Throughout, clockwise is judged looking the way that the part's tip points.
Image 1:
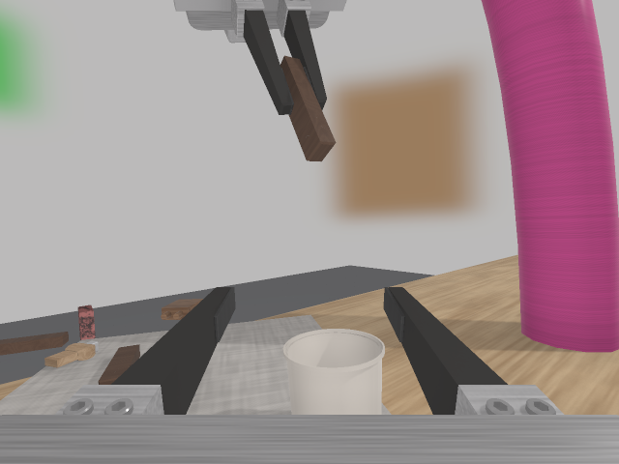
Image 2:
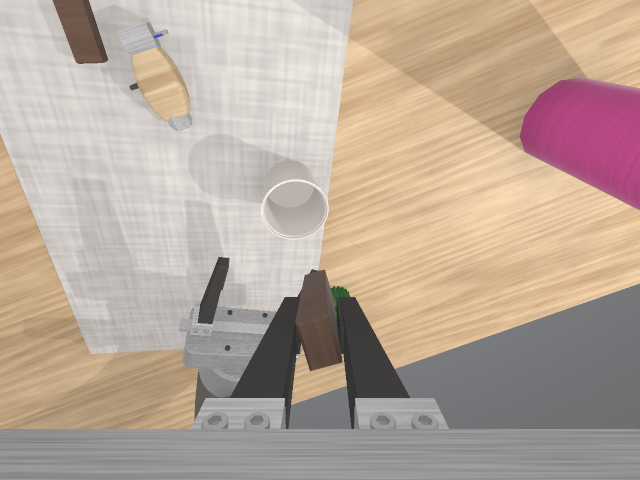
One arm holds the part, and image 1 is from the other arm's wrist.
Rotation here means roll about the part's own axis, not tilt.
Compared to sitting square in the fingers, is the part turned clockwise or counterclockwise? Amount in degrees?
Counterclockwise, 16 degrees

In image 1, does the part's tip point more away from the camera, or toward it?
Toward

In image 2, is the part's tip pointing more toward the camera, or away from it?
Away
